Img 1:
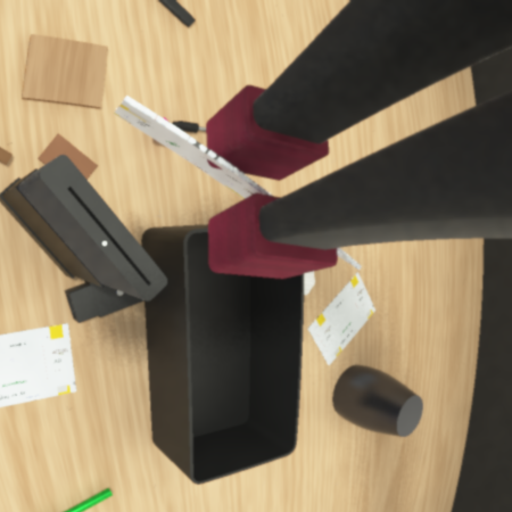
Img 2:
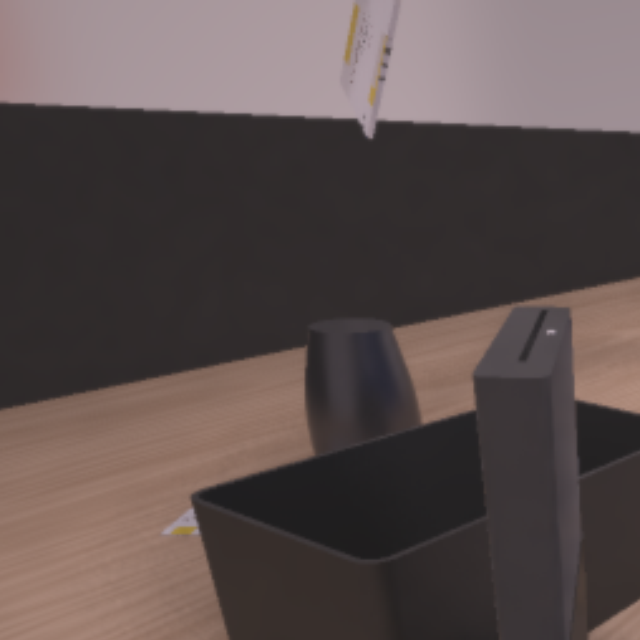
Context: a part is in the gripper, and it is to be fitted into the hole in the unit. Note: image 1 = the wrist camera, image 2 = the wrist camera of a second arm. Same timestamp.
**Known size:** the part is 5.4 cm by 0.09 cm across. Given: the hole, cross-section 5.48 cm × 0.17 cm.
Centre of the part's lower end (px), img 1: (181, 154)
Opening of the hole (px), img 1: (110, 237)
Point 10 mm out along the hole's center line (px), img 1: (118, 238)
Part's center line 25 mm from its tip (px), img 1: (194, 160)
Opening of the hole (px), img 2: (534, 332)
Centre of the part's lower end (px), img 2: (353, 107)
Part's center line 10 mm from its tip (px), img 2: (365, 47)
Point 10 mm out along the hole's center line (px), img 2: (531, 285)
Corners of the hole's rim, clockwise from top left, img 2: (541, 310), (548, 311), (526, 360), (517, 360)
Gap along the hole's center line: 42.0 mm
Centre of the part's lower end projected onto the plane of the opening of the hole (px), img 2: (387, 345)
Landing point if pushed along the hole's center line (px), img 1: (135, 167)
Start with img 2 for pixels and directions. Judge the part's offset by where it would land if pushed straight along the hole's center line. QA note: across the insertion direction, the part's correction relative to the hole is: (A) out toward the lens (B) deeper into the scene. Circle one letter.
B
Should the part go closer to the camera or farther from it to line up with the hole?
Farther
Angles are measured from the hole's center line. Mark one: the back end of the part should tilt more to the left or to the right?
left
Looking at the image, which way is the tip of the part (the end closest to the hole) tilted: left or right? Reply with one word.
left
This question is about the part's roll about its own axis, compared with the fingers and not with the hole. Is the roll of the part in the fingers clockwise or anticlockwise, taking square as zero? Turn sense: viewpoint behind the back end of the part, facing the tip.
Clockwise
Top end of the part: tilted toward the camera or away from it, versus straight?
Toward
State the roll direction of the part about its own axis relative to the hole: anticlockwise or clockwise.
Anticlockwise
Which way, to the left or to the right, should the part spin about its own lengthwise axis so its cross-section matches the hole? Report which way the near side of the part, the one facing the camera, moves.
Left
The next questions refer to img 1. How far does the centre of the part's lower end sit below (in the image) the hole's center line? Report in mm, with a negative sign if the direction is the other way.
-28.3
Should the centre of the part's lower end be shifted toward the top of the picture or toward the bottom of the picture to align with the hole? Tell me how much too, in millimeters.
Down, 28.3 mm
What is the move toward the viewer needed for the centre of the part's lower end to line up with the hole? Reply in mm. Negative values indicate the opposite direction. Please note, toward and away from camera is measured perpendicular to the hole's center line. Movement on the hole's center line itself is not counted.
14.7
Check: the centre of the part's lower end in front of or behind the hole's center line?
Behind
